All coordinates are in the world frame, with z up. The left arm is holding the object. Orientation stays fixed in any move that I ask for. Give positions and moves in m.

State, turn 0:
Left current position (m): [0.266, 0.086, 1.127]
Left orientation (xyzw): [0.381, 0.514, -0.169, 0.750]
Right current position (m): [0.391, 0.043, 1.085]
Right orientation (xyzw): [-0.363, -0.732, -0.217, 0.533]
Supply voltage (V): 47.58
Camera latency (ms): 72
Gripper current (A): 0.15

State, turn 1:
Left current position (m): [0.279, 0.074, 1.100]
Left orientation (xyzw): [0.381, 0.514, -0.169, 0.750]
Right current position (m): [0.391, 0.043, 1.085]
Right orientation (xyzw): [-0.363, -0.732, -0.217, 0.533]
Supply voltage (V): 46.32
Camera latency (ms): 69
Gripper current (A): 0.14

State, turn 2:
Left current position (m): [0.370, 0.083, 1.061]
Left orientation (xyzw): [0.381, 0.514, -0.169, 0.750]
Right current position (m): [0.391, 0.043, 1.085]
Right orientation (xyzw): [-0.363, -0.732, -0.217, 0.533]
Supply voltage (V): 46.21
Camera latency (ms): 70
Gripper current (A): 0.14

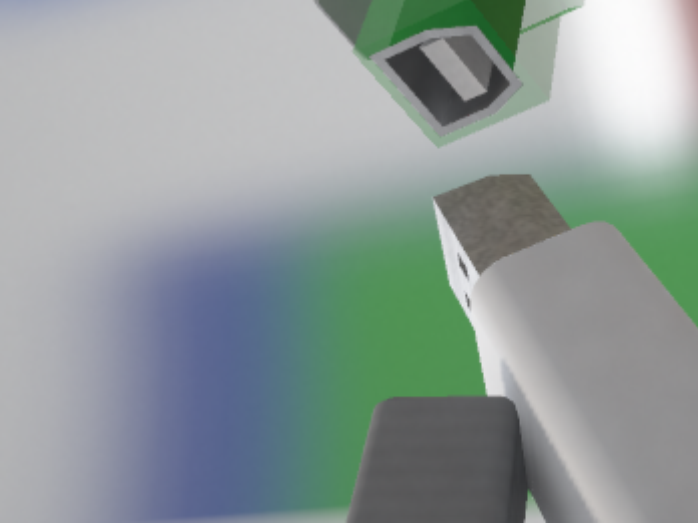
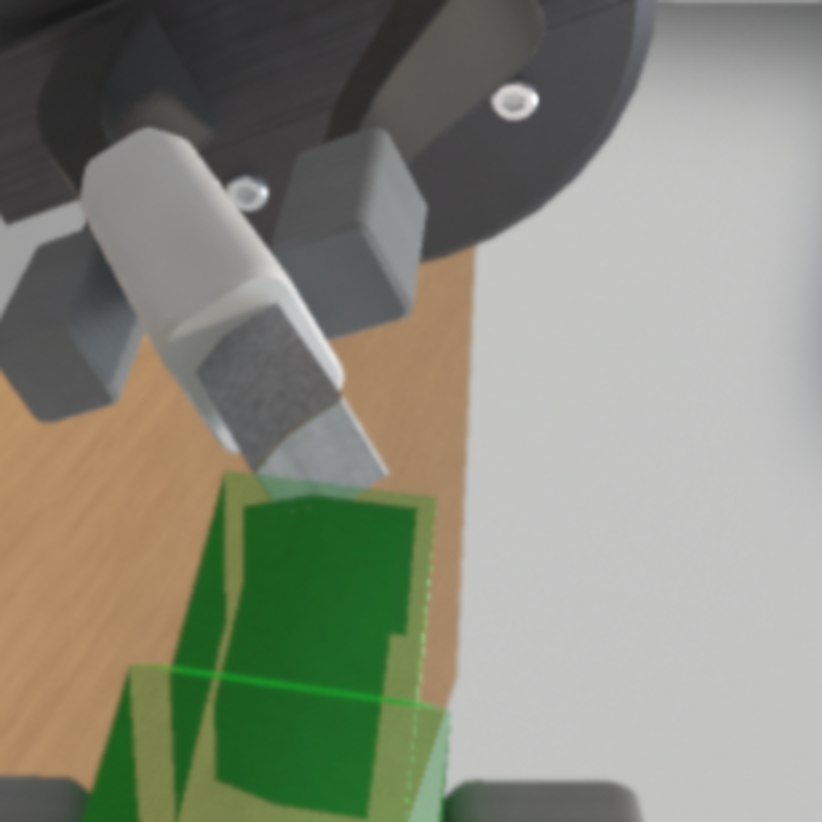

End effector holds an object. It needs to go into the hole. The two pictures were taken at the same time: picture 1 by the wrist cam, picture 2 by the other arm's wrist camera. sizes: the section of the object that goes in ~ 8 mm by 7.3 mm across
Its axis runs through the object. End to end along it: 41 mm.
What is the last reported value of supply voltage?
46.21 V

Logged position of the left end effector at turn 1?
[0.279, 0.074, 1.100]

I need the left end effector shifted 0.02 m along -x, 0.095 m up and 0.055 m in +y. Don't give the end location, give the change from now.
[-0.020, 0.055, 0.095]
